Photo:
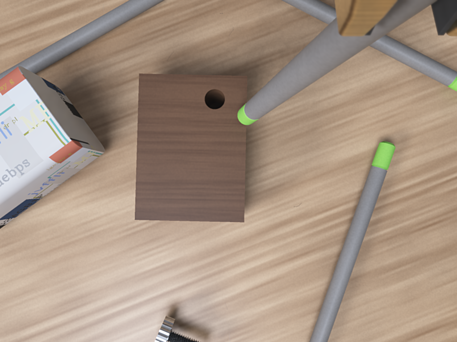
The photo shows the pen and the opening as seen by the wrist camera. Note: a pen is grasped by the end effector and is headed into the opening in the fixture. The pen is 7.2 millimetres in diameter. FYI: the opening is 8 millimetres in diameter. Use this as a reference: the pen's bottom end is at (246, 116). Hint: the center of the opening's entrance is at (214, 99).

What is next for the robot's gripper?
Tilt the pen's tail end 10° left, pivoting on its leading end. Shift the pen 0.0122 m left and 0.0072 m up in the image. Then slide it straight in.
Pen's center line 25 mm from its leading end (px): (263, 101)
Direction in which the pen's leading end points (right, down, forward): [-0.18, 0.03, 0.98]
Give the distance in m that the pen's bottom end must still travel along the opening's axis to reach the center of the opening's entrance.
Unclear from nearly end-on: probably 0.0000 to 0.0110 m. A side view would help.
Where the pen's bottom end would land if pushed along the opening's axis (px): (245, 117)
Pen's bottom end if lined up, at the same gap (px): (214, 97)
